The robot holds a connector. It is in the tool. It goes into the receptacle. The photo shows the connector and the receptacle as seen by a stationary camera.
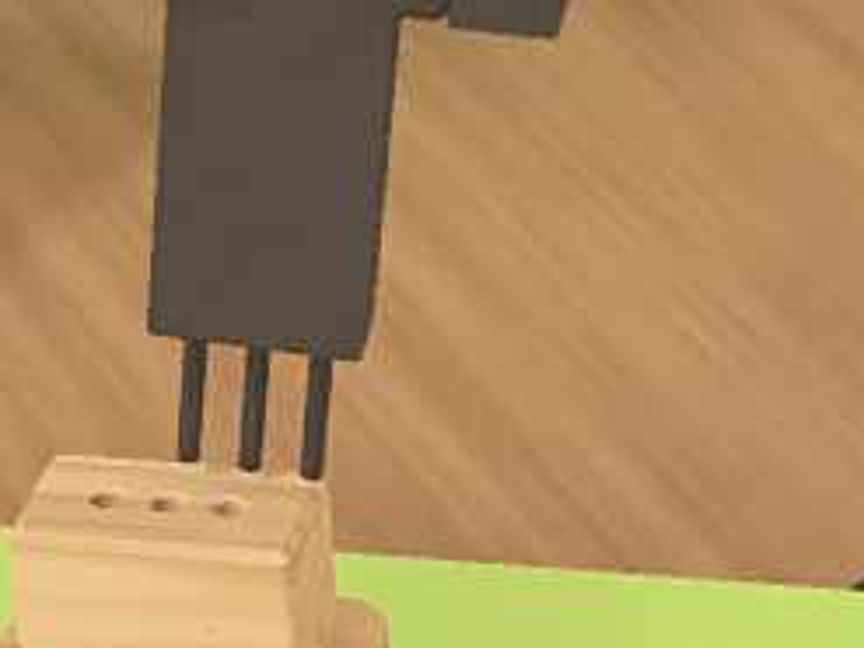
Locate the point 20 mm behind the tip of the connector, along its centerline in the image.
[283, 28]

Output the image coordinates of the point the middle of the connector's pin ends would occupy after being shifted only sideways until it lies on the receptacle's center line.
[166, 489]

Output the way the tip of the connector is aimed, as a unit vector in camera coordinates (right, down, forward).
[-0.01, 0.76, 0.65]

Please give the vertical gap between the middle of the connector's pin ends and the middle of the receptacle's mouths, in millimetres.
1 mm

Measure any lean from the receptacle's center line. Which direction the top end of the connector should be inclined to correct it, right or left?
It should be inclined to the left.

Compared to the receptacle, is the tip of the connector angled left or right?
Left.

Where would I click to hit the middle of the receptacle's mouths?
[167, 501]

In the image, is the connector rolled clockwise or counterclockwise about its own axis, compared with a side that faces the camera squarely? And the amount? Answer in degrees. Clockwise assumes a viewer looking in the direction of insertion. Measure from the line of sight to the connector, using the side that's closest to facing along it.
clockwise, 7 degrees

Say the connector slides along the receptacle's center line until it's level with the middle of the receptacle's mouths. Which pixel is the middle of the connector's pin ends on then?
[250, 477]

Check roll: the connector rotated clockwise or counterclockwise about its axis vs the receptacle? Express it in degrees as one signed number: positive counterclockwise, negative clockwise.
6

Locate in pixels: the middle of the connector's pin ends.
[249, 465]

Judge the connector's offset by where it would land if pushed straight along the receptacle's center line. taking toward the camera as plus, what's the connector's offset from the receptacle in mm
-1 mm

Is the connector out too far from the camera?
Yes

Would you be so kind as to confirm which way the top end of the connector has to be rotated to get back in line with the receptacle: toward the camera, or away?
Away

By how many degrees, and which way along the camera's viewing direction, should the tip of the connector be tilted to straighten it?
3° toward the camera
